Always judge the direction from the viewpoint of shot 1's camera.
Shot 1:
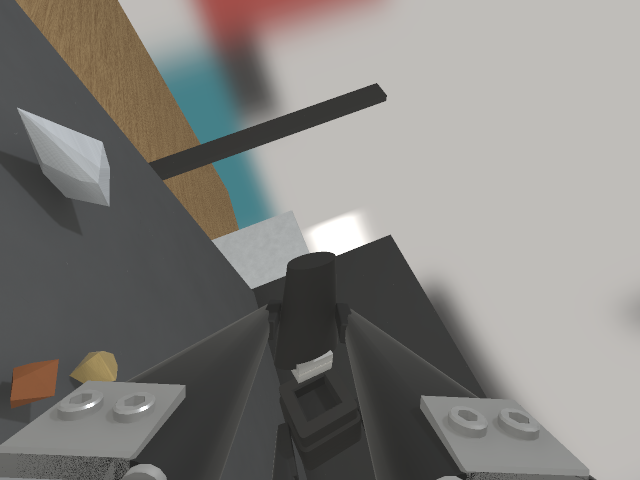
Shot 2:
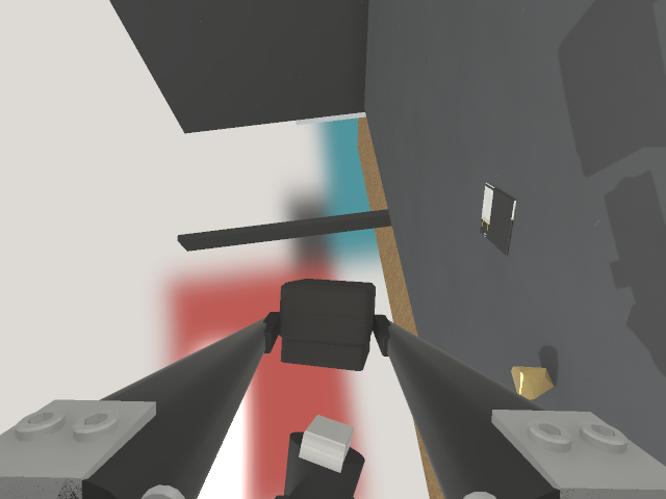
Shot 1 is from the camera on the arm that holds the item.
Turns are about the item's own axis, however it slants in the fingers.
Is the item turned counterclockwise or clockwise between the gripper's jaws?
counterclockwise

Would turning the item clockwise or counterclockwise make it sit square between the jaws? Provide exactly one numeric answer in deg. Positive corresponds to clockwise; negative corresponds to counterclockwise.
31
